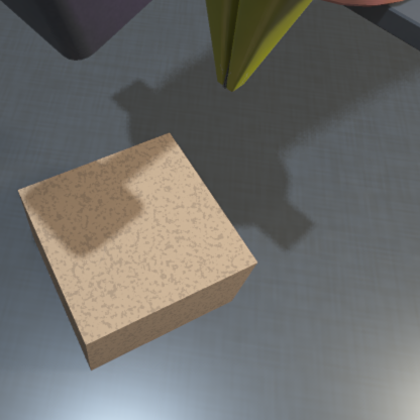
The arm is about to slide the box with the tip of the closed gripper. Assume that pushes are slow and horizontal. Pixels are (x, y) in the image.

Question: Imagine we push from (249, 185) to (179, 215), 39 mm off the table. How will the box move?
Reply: It slides along with almost no turn.

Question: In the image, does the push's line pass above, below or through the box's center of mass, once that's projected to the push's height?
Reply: Through it

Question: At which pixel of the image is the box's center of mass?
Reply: (131, 248)

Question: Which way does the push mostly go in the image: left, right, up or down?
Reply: left
